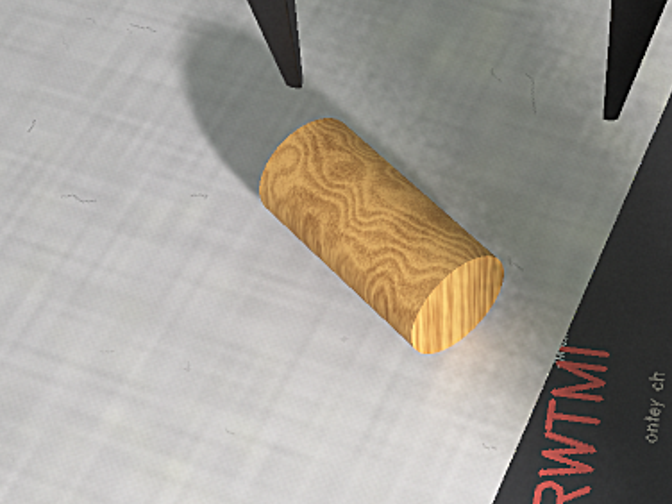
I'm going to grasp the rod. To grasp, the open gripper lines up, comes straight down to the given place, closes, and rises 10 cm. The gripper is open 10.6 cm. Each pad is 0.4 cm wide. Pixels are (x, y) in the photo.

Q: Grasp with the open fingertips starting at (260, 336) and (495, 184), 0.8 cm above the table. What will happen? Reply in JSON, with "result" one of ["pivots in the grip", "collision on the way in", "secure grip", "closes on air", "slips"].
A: {"result": "secure grip"}
